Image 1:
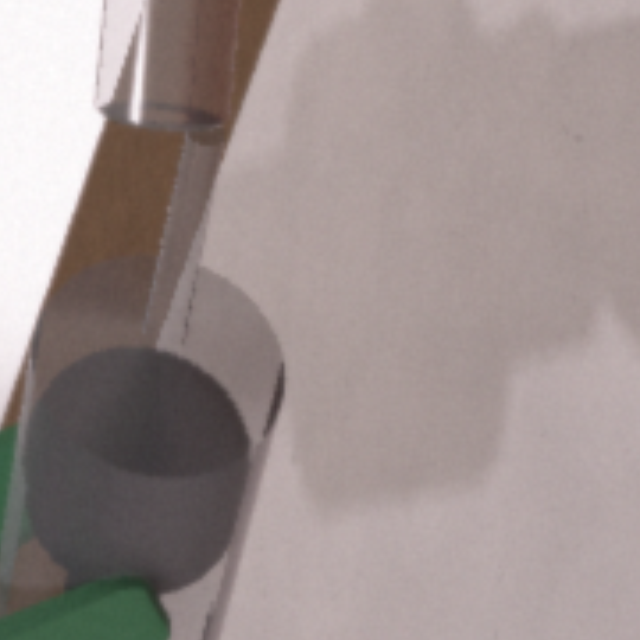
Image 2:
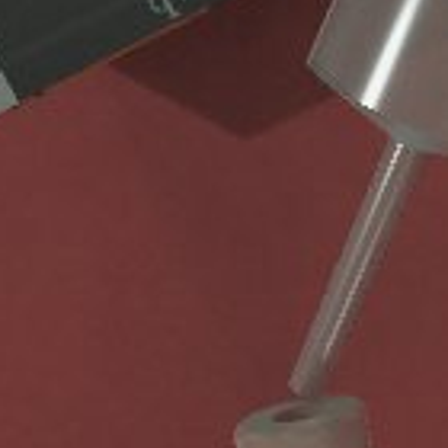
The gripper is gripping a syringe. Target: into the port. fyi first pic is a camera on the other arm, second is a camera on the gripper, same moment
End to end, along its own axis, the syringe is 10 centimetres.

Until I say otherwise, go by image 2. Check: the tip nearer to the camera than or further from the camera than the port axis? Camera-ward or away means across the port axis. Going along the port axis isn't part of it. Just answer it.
further
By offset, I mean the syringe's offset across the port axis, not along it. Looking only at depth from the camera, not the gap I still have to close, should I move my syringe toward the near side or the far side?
Toward the near side.
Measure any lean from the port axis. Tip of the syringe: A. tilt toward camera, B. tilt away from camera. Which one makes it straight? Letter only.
A
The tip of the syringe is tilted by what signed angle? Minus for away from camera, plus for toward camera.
-11°
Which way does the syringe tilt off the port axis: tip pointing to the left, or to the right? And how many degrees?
left, 30°
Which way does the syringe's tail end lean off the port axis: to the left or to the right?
right
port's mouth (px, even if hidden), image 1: (161, 115)
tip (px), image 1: (206, 132)
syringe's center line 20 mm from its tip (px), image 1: (167, 318)
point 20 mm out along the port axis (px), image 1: (136, 394)
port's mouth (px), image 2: (299, 413)
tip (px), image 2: (304, 390)
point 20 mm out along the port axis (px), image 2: (266, 158)
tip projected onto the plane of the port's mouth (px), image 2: (306, 401)
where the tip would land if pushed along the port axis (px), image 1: (207, 120)
